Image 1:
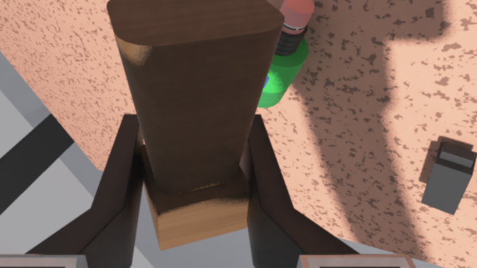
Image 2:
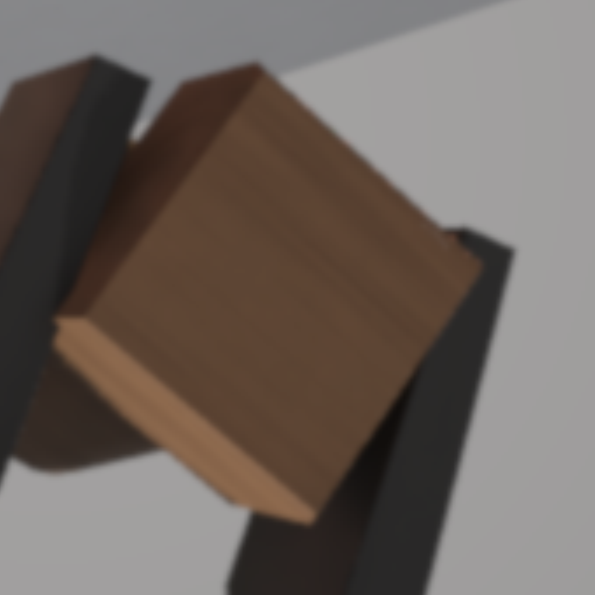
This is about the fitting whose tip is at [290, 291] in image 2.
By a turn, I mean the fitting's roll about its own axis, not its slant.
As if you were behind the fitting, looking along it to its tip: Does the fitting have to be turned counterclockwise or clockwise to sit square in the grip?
clockwise
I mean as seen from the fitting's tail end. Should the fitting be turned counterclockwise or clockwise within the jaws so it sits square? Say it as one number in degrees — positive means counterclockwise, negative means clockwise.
-17
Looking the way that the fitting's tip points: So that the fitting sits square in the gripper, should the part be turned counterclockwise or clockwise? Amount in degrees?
clockwise, 17°
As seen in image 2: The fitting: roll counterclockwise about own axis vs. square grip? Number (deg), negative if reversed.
-17
